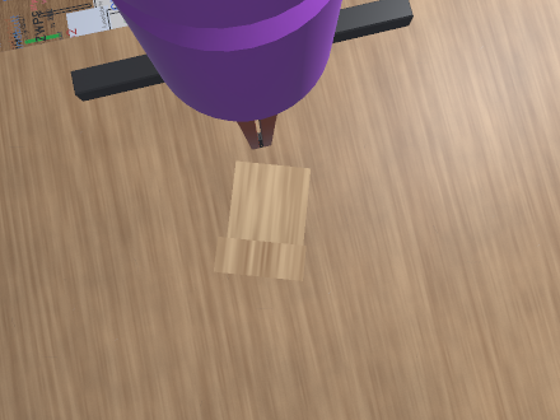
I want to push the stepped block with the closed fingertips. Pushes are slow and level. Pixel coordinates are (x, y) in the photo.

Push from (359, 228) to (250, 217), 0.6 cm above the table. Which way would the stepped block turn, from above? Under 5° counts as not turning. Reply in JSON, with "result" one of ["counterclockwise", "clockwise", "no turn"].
{"result": "counterclockwise"}
